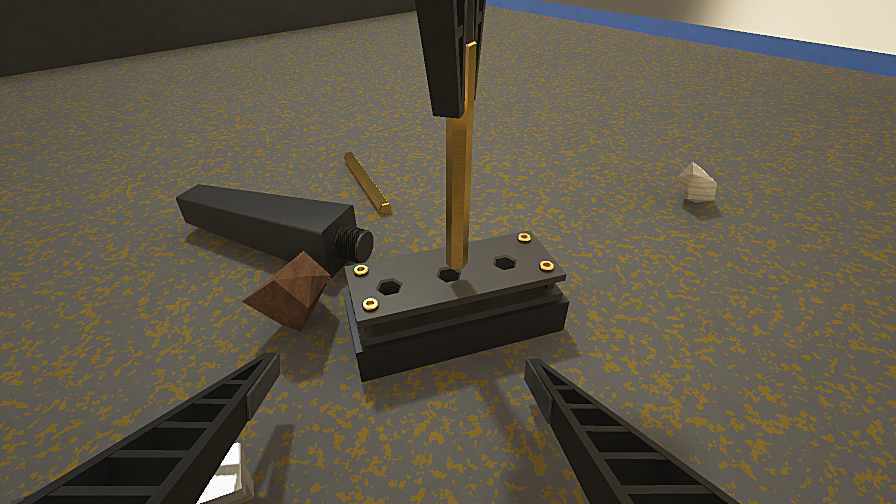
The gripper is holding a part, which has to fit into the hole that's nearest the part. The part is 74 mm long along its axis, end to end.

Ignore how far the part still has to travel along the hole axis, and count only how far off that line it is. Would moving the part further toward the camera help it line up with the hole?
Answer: No
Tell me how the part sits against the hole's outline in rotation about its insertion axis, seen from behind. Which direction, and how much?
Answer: Clockwise, 18.8 degrees
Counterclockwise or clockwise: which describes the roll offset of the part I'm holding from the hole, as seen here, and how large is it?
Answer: Clockwise, 18.8°.
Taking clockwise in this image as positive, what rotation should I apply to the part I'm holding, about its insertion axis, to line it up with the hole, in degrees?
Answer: -18.8°
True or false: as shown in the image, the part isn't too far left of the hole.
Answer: True
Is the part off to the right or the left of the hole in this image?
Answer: The right
